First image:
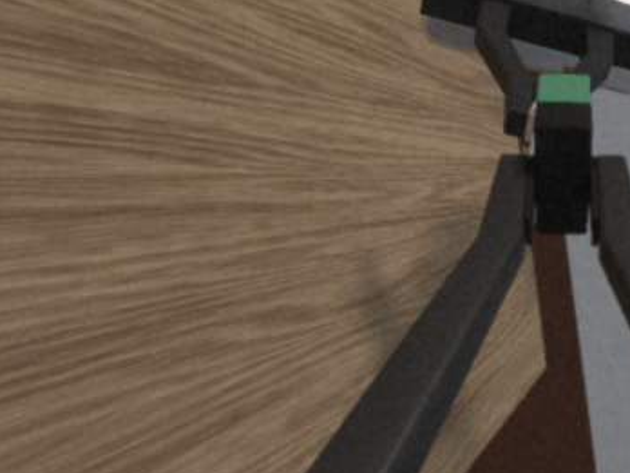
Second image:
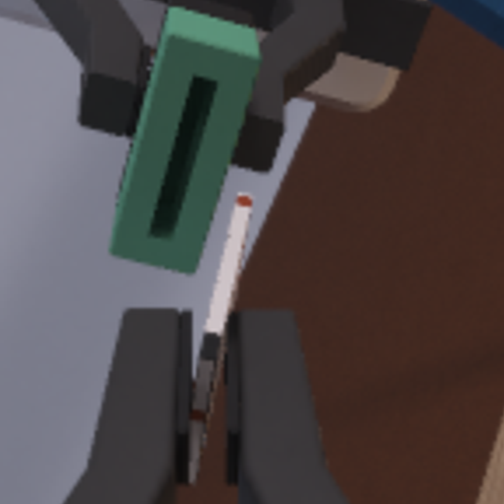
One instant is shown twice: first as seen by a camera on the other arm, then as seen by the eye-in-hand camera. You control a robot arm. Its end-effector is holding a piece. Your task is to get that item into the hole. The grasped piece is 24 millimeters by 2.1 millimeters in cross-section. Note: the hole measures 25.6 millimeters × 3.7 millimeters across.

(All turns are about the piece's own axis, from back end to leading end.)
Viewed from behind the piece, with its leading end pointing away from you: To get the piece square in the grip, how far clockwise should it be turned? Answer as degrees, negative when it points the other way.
-6
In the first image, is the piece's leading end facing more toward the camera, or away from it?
toward
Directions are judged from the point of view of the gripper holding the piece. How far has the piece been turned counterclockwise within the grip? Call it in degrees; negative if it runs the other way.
-6
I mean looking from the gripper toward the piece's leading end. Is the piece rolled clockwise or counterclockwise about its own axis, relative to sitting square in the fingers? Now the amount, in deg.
clockwise, 6°
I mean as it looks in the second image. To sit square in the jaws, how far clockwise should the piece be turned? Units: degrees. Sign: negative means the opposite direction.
-6
